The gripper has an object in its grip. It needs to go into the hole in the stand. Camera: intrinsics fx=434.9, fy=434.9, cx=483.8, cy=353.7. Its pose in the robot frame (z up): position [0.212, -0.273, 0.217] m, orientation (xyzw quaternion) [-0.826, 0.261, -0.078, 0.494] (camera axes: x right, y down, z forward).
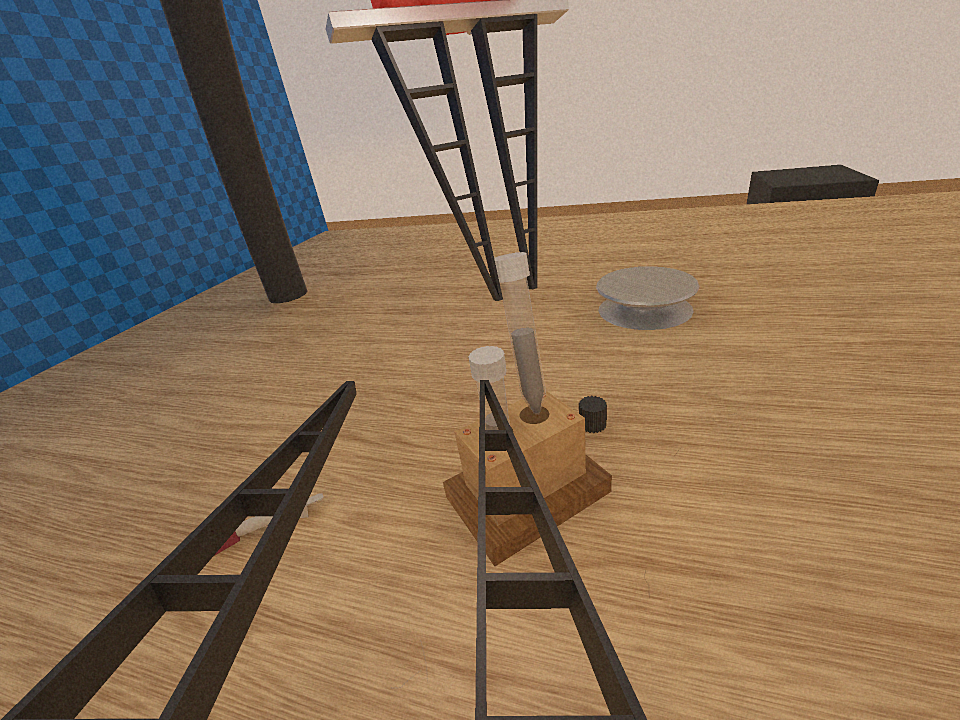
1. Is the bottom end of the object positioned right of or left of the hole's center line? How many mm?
Right, 2 mm
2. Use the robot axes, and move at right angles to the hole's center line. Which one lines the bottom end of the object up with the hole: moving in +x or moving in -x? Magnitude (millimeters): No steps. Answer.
-x, 2 mm
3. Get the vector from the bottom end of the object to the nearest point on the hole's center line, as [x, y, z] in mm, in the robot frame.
[-1.6, 0.5, 0.0]
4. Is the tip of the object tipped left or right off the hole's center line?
Right
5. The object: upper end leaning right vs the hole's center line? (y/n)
No
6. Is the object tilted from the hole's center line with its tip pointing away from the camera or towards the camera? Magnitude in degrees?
Towards, 9 degrees
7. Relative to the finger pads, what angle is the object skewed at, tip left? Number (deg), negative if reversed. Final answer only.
1
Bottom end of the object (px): (537, 412)
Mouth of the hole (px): (534, 414)
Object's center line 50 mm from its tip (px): (522, 332)
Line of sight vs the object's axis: 61 degrees
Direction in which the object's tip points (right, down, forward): [0.20, 0.92, 0.35]
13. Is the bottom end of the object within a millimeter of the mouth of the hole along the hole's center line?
Yes
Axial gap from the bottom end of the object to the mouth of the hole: 1 mm
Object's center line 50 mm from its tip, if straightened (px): (530, 337)
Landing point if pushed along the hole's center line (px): (537, 413)
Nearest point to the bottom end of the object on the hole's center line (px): (534, 413)
